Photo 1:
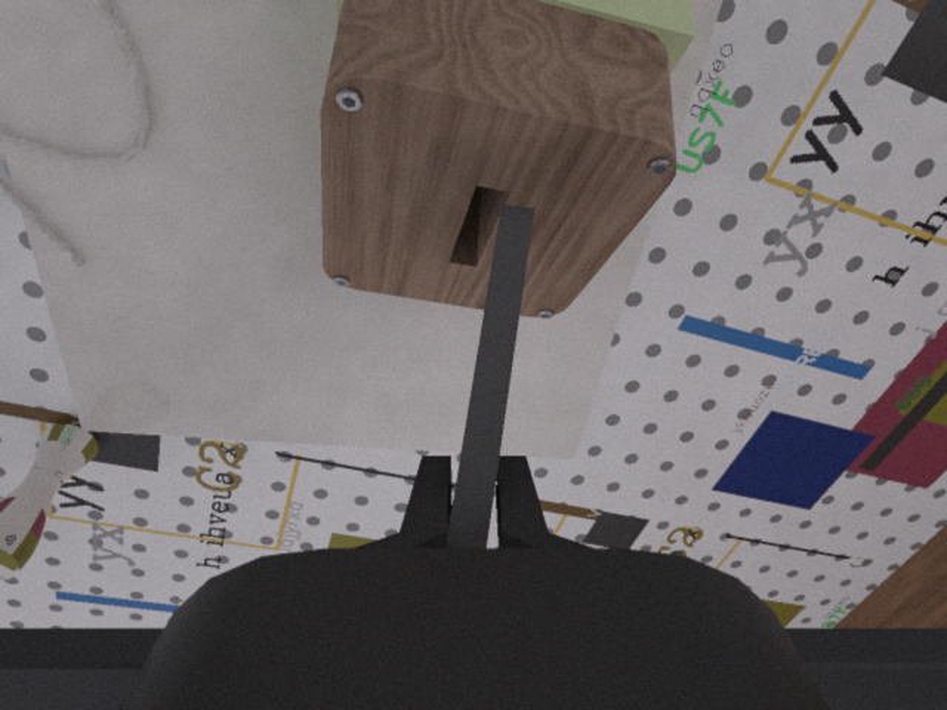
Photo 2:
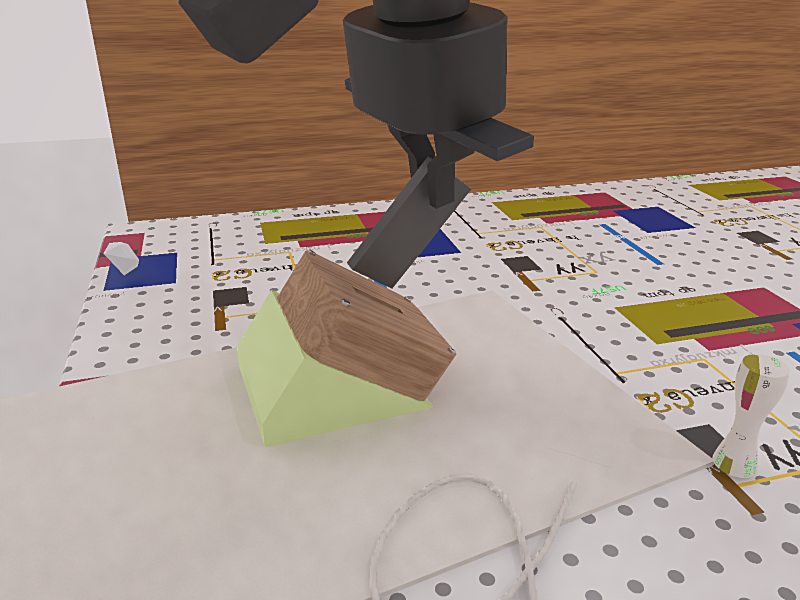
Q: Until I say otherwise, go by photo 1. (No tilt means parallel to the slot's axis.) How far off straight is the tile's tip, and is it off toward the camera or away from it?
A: 3°, toward the camera
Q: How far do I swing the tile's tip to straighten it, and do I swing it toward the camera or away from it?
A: 3°, away from the camera
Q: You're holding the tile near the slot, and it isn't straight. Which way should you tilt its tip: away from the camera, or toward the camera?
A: away
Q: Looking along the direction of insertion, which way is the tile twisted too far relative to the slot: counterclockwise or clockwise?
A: counterclockwise
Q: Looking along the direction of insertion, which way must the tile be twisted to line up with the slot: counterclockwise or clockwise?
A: clockwise
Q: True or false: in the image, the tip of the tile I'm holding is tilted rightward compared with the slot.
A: True
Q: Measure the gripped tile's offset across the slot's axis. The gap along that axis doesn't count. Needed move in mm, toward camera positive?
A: -7 mm
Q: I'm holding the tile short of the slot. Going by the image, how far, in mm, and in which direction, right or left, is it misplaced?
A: 9 mm, right
